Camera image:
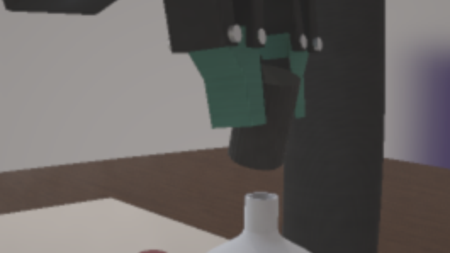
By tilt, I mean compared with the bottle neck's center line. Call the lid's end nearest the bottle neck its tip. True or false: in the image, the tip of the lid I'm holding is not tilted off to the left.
False

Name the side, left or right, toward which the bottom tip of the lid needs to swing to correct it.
right

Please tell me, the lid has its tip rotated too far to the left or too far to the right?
Too far to the left.

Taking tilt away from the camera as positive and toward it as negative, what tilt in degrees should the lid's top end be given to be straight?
+18°

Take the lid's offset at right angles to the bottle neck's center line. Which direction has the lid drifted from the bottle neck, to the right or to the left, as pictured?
It has drifted to the left.

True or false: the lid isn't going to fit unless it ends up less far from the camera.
False

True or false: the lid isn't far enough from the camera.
True
